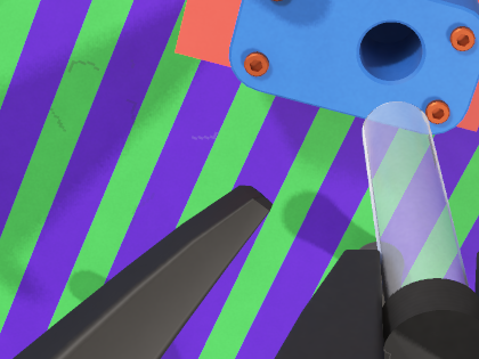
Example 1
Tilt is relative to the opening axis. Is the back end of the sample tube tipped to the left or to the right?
right

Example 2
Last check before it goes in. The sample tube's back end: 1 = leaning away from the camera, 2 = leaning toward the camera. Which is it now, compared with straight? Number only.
1

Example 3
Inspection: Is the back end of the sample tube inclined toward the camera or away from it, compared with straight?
The back end is inclined 10° away from the camera.

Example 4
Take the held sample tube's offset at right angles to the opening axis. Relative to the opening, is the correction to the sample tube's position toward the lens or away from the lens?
Toward the lens
